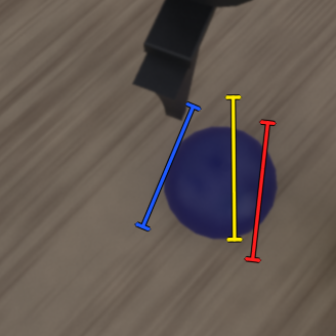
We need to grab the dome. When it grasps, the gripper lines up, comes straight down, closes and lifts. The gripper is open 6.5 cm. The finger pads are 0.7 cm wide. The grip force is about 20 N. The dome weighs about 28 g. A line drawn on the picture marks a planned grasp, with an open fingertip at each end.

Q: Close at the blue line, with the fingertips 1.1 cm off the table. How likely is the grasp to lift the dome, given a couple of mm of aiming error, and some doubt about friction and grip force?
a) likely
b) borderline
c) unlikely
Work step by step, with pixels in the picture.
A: Open fingertips: (142, 226) and (193, 106)
Way in: clear.
The fingers overlap it by 0.6 cm from their tips.
They only catch its edge, so the first finger pushes it aside.
Answer: c
